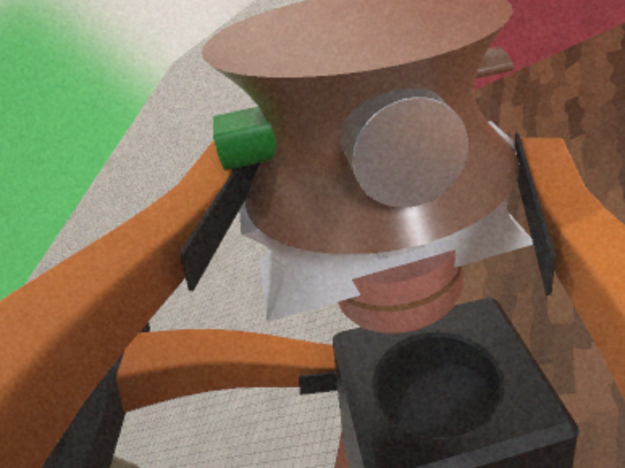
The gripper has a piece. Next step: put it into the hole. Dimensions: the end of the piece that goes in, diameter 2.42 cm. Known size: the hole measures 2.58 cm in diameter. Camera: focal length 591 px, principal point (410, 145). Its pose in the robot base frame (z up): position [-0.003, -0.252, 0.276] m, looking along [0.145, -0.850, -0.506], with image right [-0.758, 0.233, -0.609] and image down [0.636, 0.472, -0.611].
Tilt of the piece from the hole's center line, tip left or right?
Right
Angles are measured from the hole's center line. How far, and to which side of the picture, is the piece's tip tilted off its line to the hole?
6° to the right
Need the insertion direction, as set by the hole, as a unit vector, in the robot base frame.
[0.62, 0.04, -0.79]
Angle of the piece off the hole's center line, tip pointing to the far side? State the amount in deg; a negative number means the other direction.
0
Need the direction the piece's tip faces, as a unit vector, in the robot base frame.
[0.54, 0.07, -0.84]
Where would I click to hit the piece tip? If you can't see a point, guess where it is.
(400, 288)
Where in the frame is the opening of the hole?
(438, 380)
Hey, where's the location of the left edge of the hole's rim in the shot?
(376, 380)
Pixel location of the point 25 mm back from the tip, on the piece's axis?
(382, 174)
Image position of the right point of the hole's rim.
(500, 379)
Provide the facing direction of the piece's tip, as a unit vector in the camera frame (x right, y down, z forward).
[0.12, 0.89, 0.44]
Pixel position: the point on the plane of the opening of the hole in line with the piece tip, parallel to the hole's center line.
(403, 380)
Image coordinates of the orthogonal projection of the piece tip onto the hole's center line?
(438, 288)
